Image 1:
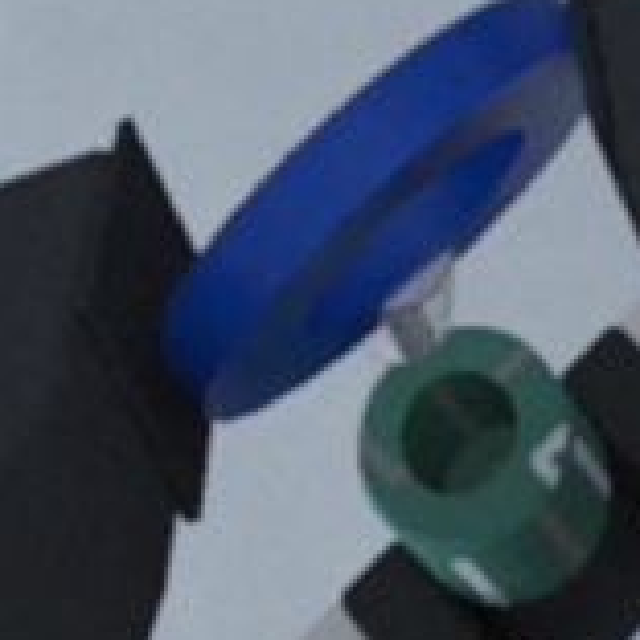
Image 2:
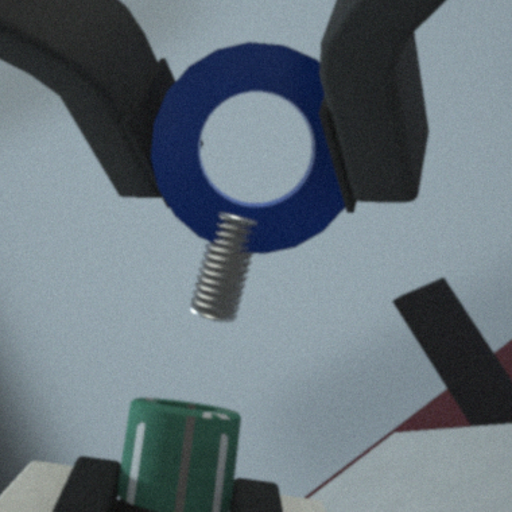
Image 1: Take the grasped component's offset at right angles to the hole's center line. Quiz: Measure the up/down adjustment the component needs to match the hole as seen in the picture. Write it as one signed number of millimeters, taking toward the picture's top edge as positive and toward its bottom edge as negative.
-3 mm

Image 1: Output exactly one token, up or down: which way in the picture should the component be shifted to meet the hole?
down

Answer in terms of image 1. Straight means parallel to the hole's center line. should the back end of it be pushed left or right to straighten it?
left

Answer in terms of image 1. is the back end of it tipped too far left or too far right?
right

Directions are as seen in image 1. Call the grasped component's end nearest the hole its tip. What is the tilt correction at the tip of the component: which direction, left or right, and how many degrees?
Right, 18°

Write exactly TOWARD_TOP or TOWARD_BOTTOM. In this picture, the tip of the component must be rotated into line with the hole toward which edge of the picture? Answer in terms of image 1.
TOWARD_BOTTOM
